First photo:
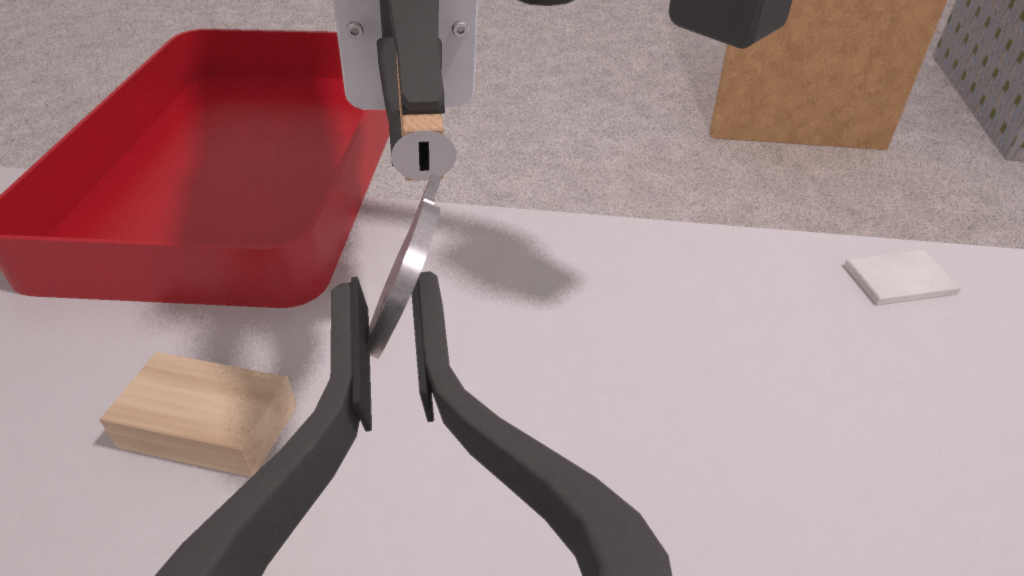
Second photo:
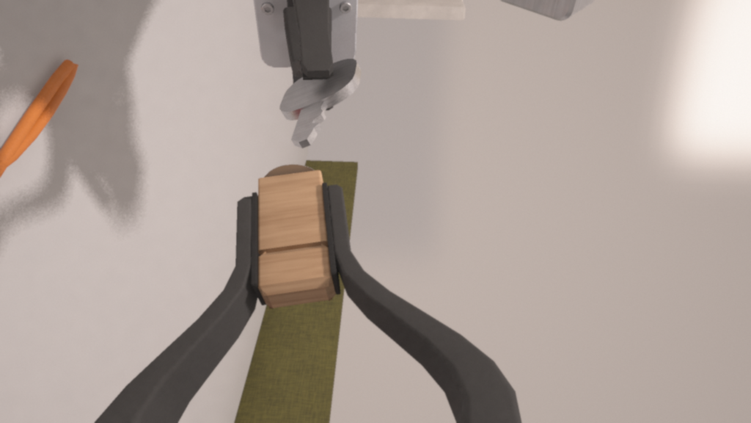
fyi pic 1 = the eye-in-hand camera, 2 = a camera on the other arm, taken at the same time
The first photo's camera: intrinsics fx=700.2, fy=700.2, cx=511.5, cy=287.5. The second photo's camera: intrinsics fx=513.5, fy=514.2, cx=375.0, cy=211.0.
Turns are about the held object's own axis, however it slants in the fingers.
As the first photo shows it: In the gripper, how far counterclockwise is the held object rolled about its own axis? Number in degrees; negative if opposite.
-29
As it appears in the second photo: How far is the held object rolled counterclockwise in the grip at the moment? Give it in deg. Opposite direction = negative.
29
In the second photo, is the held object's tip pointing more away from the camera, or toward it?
Toward
